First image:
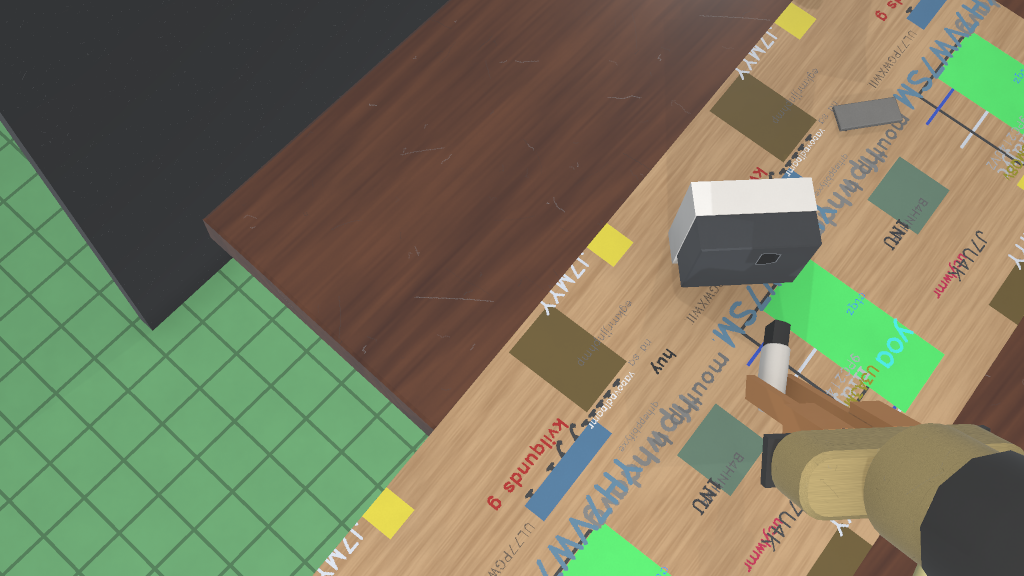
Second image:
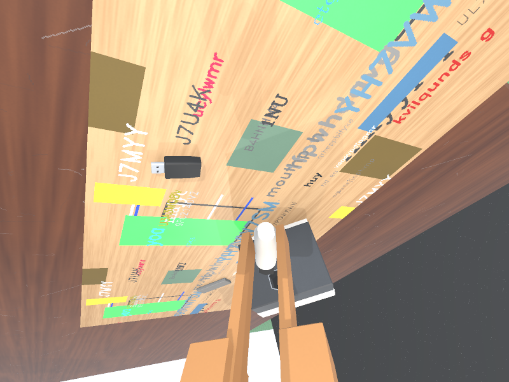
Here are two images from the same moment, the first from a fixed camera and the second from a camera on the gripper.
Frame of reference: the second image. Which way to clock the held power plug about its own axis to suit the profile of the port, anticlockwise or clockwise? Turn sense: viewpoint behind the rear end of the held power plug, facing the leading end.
anticlockwise
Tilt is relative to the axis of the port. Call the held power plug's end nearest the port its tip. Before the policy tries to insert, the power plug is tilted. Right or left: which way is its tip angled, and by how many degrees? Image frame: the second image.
Left, 13.9 degrees
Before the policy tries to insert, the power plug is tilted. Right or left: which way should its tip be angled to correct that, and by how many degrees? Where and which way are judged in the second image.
Right, 13.9 degrees
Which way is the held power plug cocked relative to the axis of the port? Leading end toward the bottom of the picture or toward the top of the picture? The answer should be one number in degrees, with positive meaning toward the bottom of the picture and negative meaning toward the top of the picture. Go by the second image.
5.3
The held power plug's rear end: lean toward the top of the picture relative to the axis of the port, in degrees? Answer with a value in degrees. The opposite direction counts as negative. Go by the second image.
5.3
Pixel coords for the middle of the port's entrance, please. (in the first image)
x=768, y=258
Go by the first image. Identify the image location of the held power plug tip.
x=778, y=324
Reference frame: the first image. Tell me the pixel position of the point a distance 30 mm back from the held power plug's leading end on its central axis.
x=772, y=380
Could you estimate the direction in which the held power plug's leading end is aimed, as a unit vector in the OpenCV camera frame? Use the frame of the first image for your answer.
[0.19, -0.93, 0.33]
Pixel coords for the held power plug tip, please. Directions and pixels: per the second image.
x=265, y=265
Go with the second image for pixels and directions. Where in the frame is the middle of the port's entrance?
x=276, y=279
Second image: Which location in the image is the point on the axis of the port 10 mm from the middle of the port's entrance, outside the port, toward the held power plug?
x=273, y=276
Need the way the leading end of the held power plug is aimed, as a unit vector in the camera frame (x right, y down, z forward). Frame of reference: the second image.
[0.02, 0.61, 0.79]
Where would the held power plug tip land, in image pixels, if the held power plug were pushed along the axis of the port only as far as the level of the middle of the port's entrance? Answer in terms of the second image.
x=276, y=279
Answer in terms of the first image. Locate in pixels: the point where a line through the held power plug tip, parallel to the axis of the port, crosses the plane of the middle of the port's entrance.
x=768, y=259
